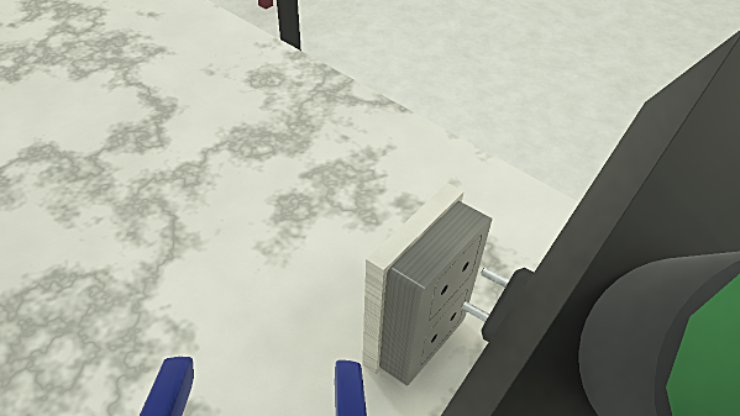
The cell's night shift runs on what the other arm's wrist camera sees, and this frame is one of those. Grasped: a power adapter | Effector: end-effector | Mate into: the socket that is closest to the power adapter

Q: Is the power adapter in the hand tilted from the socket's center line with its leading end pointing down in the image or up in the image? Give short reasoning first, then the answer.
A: Leading end at x=472, y=287
10 mm back along its center line: x=490, y=297
If it were straight, that would be at x=490, y=298
The difference has a component of 0.8 px up in the image
At about 2.08 px/mm, that's 0.8 / 2.08 = 0.4 mm
Its rear end leans asin(0.4 / 10) = 2° that way, so its leading end points down in the image
So: down

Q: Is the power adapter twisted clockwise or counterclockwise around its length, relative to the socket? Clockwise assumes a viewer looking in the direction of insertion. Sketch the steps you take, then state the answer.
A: Across its leading end, its midline runs from x=460, y=308 to x=484, y=267
Matched to the socket, that would run from x=460, y=302 to x=484, y=273
So it's rolled about 34° counterclockwise
So: counterclockwise

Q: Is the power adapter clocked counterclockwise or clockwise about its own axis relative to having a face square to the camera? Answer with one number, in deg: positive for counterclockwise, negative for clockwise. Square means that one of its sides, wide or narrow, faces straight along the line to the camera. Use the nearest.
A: -4

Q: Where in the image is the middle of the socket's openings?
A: x=455, y=278

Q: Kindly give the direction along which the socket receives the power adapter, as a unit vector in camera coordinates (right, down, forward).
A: [-0.78, -0.51, 0.37]

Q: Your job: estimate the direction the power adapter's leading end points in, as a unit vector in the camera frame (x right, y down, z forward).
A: [-0.79, -0.47, 0.39]

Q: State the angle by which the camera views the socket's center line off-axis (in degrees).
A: 75

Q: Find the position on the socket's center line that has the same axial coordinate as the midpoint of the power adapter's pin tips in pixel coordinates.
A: x=472, y=288

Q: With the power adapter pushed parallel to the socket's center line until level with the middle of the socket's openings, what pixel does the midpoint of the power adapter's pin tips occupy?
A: x=455, y=277
